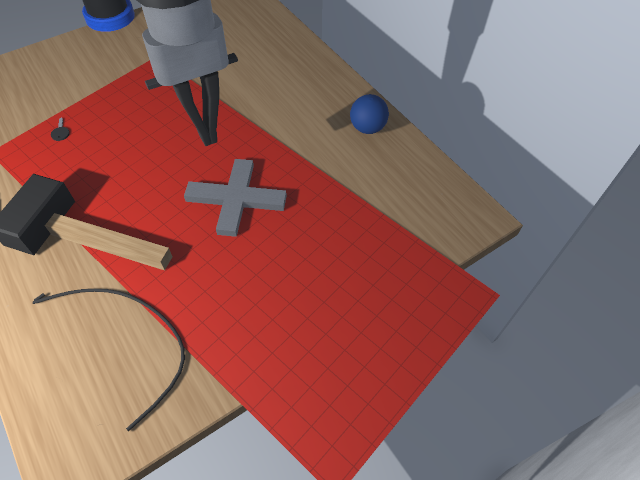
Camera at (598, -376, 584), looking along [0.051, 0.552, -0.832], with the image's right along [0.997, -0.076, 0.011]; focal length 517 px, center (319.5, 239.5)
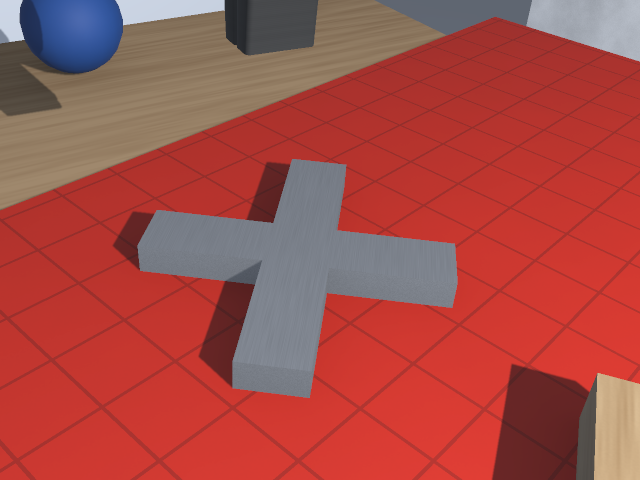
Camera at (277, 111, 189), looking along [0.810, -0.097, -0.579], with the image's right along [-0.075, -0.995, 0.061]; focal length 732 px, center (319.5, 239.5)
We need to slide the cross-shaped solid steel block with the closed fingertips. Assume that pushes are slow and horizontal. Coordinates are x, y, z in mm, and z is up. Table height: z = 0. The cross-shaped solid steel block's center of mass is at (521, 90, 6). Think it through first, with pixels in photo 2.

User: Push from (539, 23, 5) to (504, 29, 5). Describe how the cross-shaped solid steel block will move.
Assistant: Center of mass: (299, 257)
Path: (446, 236) to (449, 284)
Looking along the push, its line passes 62 mm left of the center of mass.
Pushing on the left turns it clockwise.
Answer: It slides, and turns clockwise by about 20° (seen from above).
